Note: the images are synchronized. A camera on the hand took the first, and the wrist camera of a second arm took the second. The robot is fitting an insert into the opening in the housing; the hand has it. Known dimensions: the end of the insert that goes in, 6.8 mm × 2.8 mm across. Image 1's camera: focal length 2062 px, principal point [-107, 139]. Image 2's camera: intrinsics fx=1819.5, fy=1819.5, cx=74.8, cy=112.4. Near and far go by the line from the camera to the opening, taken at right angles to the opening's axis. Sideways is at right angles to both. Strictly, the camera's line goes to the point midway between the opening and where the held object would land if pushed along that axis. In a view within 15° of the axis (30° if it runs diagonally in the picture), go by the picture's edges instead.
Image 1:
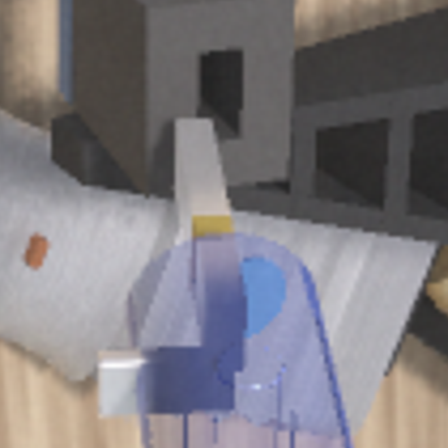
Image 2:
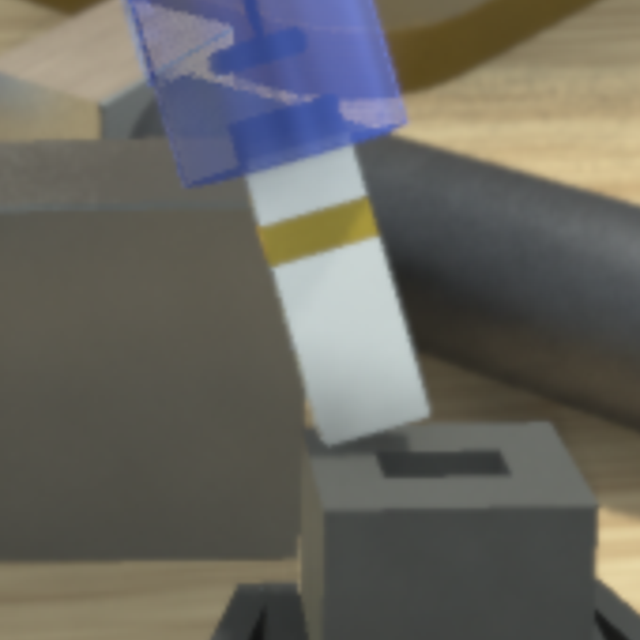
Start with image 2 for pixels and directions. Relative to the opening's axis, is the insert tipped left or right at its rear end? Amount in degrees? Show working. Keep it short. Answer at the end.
Tip at [374, 427]
20 mm back along its center line: [284, 120]
If it were straight, that would be at [379, 117]
The difference has a component of 97.2 px left
At about 16.5 px/mm, that's 97.2 / 16.5 = 5.9 mm
Its rear end leans asin(5.9 / 20) = 17° that way, so its tip points right
Final answer: left, 17°
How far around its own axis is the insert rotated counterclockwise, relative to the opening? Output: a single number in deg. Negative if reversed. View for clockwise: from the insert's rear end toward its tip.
+3
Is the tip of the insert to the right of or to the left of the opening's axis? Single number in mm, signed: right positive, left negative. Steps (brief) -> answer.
Tip at [374, 427], opening at [442, 463]
Gap along the axis ≈ 1.3 mm
Pushed straight in, it lands at [374, 446]
Its miss has a component of 68.7 px left
Scale that way ≈ 16.45 px/mm
Offset = 68.7 / 16.45 = 4.2 mm
Final answer: -4.2
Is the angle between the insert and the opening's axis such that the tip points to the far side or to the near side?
near side
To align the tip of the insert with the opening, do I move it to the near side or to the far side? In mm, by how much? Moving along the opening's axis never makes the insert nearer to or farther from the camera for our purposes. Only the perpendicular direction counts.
near side, 2.0 mm
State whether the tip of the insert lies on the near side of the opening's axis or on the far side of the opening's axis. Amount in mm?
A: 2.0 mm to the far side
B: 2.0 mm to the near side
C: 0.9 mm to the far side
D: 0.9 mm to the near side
A
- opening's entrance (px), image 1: [220, 96]
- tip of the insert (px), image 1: [191, 150]
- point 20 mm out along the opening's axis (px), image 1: [326, 202]
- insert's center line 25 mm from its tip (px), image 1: [234, 382]
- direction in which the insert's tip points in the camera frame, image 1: [0.00, -0.63, 0.78]
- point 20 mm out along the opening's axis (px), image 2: [450, 147]
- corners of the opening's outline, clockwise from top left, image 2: [374, 452], [499, 450], [512, 475], [383, 478]
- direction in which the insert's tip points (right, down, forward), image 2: [0.28, 0.96, 0.00]
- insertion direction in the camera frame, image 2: [0.03, 0.97, 0.24]
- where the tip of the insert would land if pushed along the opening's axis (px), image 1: [186, 144]
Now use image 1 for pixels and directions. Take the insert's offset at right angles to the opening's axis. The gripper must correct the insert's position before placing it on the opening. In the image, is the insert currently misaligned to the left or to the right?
To the left
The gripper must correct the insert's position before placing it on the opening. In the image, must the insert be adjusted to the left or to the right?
To the right
